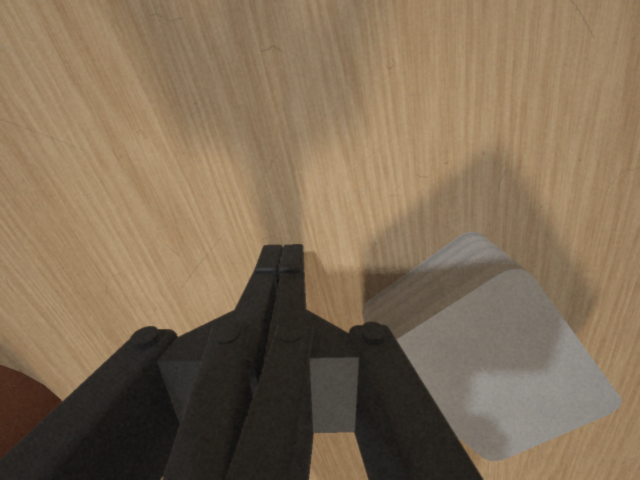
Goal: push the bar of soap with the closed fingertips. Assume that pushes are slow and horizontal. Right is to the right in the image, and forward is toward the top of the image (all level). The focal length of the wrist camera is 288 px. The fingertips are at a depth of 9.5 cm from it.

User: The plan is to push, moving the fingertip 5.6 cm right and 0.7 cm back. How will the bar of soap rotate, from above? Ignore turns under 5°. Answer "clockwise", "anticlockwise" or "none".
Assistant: clockwise

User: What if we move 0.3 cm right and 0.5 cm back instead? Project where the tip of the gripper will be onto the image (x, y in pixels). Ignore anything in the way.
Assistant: (294, 289)

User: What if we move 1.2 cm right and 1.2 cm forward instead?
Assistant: (323, 244)

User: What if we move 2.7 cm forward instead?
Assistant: (280, 198)
